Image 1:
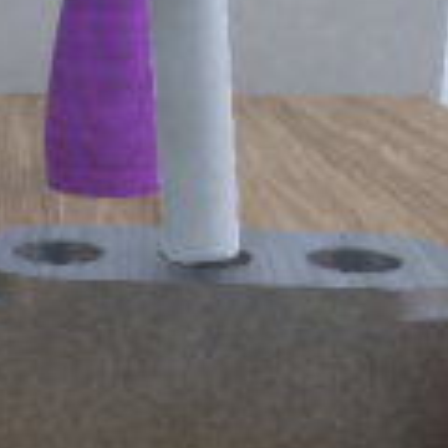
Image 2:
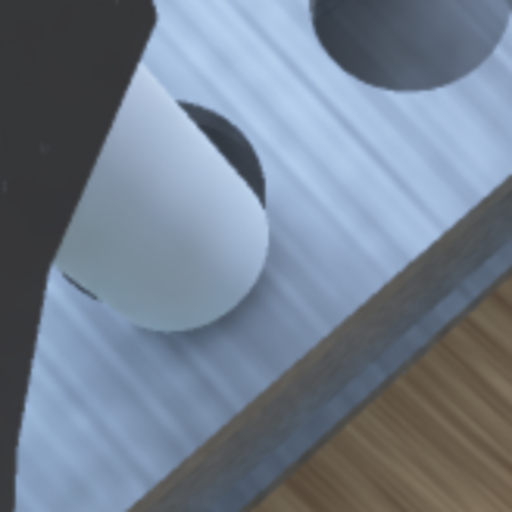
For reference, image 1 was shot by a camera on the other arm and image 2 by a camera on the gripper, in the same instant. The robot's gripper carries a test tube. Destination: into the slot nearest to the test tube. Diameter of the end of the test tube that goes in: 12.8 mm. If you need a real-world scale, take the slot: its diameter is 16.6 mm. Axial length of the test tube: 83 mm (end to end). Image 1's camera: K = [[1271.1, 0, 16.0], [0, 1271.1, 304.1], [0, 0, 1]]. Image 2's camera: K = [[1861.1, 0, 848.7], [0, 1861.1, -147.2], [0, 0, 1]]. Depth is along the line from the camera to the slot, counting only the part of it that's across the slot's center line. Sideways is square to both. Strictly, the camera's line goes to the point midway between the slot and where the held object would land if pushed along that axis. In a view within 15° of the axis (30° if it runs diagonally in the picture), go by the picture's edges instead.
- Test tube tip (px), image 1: (202, 257)
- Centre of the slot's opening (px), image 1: (204, 255)
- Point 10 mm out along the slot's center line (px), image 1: (207, 200)
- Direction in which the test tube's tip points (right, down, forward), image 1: [0.08, 0.98, 0.16]
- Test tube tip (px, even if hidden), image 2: (186, 250)
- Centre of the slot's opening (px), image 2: (154, 202)
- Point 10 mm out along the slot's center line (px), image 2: (136, 166)
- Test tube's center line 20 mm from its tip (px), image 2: (102, 172)
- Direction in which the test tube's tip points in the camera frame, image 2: [-0.03, 0.45, 0.89]
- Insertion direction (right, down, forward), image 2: [-0.20, 0.43, 0.88]
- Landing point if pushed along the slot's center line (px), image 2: (188, 254)
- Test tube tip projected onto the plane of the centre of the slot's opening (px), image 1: (201, 263)

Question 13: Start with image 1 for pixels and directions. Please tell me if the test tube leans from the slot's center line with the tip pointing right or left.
Right

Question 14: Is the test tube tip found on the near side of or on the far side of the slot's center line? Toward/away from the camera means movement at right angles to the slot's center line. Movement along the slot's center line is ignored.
Near side

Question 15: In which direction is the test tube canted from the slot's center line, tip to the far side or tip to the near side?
Near side
